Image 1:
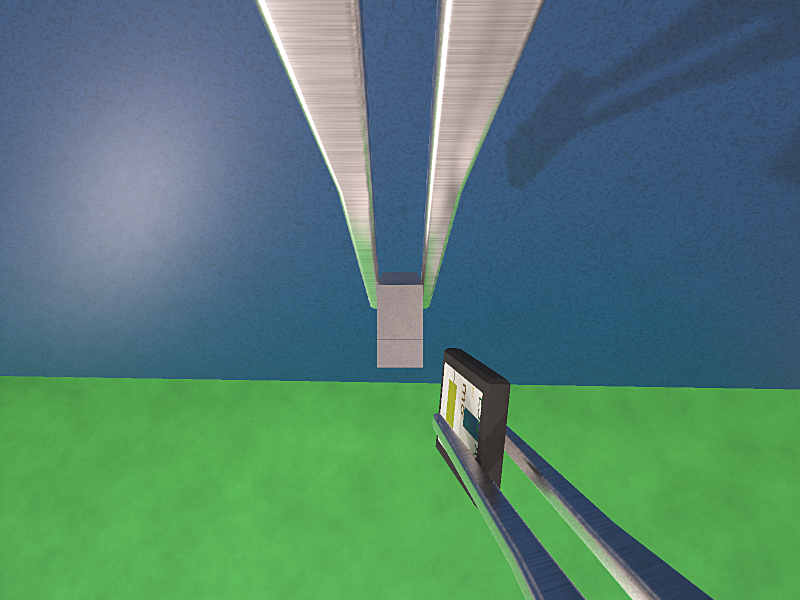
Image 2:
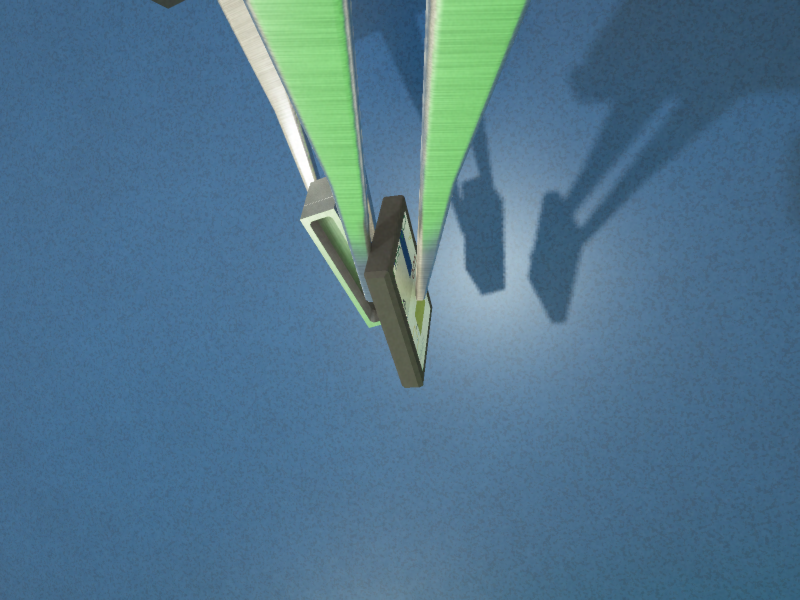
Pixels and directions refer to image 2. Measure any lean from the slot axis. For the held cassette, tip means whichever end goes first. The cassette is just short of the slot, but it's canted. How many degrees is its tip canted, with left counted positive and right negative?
-5°
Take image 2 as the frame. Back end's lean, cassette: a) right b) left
b
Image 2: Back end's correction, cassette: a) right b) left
a
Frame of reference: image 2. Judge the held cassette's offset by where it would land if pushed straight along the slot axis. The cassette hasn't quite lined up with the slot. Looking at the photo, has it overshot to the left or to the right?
It has overshot to the right.
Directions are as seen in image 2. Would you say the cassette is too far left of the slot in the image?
No
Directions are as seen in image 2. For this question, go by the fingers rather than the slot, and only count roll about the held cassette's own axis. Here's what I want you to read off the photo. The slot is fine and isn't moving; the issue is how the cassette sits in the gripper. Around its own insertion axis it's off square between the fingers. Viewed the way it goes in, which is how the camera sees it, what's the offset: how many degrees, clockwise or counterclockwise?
12 degrees counterclockwise
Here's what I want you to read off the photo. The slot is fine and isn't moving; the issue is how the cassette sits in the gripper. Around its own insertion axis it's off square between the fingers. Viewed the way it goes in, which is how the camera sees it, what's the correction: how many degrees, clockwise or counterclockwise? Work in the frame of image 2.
12 degrees clockwise
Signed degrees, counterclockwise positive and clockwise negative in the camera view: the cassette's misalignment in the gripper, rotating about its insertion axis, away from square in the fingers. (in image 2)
12°
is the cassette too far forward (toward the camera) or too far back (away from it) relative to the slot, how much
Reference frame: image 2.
too far forward, 14.7 mm
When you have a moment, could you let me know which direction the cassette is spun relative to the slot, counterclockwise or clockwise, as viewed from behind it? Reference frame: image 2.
Clockwise
